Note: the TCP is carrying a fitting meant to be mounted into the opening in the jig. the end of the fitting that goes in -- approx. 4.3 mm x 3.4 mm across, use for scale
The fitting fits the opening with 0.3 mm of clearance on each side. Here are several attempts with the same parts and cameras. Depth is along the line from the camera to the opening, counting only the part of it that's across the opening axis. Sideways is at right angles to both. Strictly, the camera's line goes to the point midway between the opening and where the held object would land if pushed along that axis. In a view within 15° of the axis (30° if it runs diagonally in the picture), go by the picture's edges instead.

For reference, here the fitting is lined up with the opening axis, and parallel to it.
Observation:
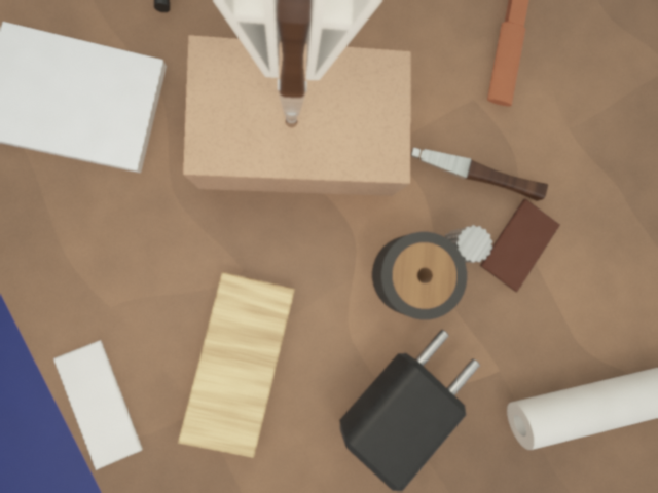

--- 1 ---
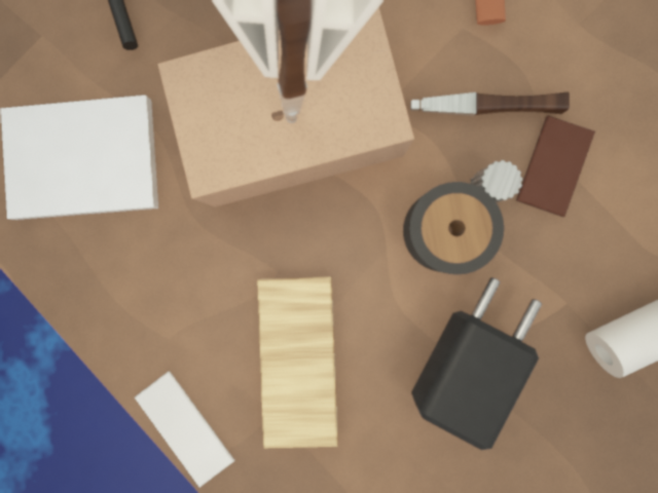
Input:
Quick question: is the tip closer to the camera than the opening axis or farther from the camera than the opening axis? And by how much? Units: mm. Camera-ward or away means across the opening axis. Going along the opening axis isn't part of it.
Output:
3 mm closer
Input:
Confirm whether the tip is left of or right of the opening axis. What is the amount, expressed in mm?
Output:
4 mm right
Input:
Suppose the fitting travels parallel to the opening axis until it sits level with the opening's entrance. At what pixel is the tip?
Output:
(291, 118)
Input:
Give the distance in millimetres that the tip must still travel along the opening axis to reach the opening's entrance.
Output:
0 mm

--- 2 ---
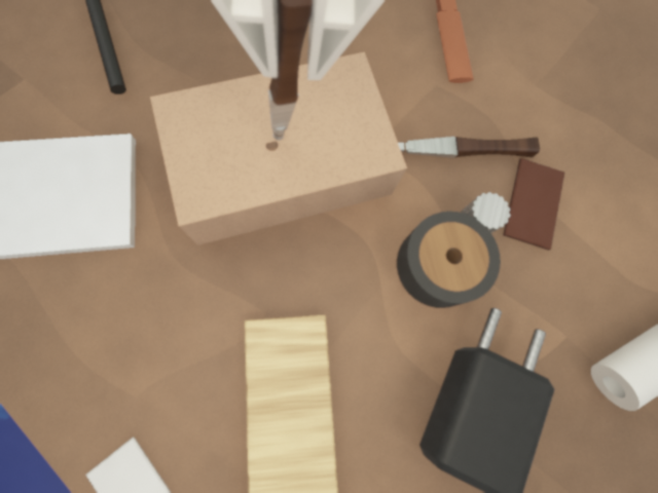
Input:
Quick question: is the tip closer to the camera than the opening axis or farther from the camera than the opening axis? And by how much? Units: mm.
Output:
2 mm farther
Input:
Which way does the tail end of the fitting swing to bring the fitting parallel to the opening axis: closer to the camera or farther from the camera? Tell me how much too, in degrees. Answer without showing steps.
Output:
2° farther
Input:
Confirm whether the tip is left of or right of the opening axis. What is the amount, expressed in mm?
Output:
3 mm right
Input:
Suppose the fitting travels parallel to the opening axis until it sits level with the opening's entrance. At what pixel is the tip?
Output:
(278, 139)
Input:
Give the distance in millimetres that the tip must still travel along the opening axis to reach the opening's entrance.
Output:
3 mm
